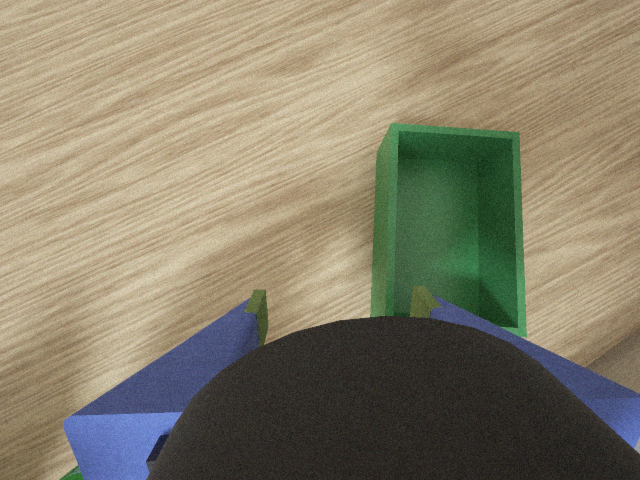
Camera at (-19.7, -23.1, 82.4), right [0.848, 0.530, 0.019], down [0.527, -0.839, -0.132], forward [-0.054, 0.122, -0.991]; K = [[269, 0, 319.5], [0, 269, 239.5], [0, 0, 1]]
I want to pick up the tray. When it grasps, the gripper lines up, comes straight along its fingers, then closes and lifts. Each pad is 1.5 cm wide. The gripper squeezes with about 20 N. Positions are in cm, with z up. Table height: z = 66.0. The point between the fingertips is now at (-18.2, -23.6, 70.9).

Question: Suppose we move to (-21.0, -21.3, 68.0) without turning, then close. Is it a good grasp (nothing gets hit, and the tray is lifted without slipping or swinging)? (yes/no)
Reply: no

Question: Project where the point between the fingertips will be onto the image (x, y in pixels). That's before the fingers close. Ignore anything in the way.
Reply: (311, 234)

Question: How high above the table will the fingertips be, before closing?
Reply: 2.0 cm

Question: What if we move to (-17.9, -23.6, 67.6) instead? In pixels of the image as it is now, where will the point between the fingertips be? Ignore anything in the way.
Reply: (337, 302)

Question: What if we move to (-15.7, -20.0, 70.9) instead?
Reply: (433, 264)
